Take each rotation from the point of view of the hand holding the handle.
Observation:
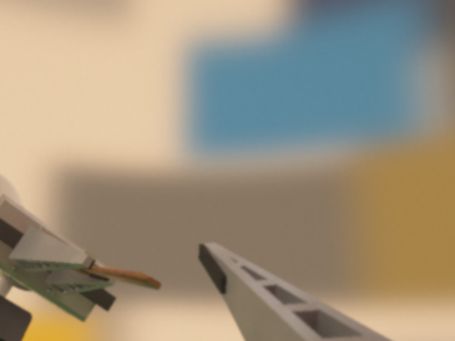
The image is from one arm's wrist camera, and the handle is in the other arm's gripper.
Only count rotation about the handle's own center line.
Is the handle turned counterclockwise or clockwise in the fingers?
clockwise
